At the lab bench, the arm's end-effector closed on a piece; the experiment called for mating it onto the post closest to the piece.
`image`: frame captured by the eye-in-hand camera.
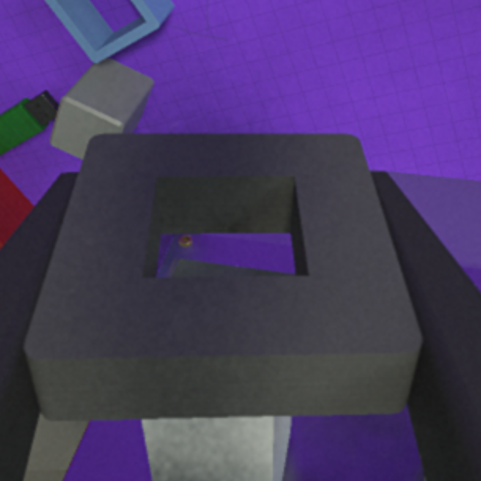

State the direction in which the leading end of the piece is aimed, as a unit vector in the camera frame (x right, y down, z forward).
[-0.03, 0.83, 0.55]
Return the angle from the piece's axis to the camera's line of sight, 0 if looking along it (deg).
44°
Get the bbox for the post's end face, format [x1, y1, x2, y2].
[143, 258, 284, 362]
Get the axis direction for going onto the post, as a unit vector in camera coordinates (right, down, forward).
[0.01, 0.84, 0.55]
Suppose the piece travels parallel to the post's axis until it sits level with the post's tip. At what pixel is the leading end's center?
(227, 299)
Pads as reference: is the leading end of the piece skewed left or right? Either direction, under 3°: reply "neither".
neither
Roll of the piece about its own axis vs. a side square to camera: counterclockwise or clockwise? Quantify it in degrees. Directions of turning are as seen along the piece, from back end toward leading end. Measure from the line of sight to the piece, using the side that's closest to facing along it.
0°
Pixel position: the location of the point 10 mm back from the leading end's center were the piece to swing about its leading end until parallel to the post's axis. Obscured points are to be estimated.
(224, 241)
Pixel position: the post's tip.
(218, 305)
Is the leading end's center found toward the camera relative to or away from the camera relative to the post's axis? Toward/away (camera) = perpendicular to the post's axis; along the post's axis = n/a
Away
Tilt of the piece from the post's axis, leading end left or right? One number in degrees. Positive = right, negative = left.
-2
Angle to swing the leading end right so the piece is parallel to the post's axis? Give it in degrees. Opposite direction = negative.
+2
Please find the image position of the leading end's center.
(226, 281)
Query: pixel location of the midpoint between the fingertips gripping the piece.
(226, 190)
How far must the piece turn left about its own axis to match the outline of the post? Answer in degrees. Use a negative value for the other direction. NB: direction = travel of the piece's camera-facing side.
+13
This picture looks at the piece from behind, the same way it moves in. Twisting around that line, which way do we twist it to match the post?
Clockwise.
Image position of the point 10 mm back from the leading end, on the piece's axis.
(226, 241)
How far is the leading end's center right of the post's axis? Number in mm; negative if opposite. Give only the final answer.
+1.7
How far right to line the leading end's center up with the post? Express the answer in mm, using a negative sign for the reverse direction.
-1.7
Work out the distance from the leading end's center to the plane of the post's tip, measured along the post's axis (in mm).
5.0 mm
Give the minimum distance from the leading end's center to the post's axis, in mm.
2.2 mm
